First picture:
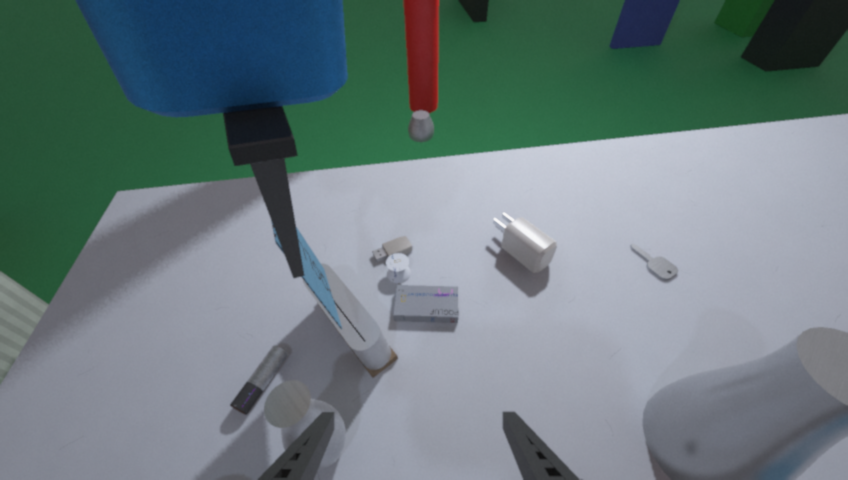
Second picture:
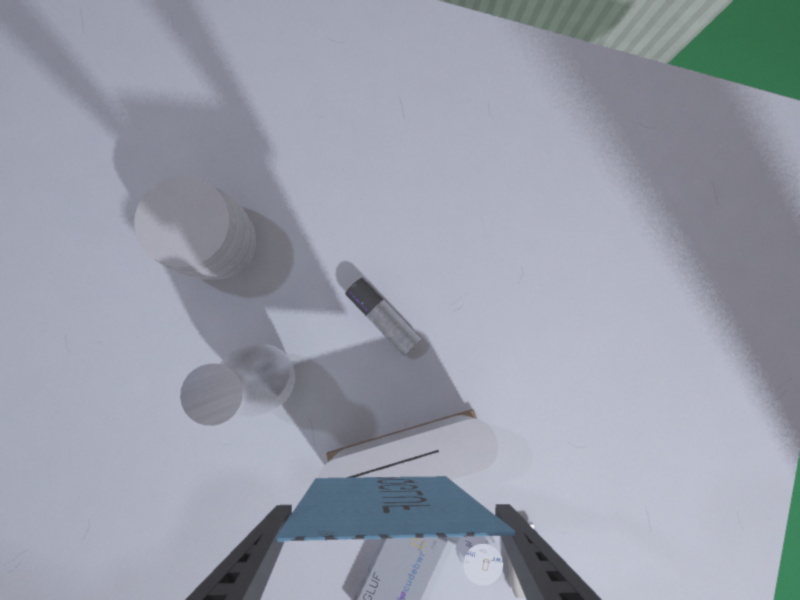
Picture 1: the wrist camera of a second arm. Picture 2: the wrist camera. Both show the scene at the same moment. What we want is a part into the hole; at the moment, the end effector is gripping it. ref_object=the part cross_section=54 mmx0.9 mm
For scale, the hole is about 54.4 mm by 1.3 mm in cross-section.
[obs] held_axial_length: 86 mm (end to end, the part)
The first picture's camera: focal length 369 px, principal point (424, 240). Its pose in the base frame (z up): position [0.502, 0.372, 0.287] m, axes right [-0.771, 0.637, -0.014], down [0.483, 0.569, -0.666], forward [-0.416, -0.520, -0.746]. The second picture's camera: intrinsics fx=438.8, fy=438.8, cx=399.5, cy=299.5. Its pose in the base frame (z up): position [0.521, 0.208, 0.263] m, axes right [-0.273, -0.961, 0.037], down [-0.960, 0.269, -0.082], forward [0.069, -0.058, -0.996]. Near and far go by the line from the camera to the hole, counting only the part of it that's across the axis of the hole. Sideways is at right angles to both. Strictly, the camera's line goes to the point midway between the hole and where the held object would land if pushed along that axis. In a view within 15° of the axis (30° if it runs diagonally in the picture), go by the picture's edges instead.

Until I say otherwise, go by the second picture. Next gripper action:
Tilt the part's back end 5° to the left, pivoting on its tip. Twist it 16° anticlockwise, as seen from its back end. Then guide it straight in.
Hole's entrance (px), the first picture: (344, 315)
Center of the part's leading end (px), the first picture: (332, 297)
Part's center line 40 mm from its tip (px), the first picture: (307, 261)
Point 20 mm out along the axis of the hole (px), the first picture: (336, 302)
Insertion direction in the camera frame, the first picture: [0.12, 0.59, 0.80]
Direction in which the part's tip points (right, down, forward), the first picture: [0.18, 0.64, 0.75]
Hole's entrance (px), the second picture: (384, 467)
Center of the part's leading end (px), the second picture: (381, 478)
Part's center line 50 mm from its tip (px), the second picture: (388, 503)
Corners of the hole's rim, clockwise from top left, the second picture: (330, 481), (436, 450), (436, 452), (331, 484)
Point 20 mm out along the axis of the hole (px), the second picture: (382, 474)
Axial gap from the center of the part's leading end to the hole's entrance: 28.7 mm
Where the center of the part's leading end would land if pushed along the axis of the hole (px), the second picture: (384, 466)
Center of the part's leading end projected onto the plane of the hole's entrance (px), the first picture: (344, 315)
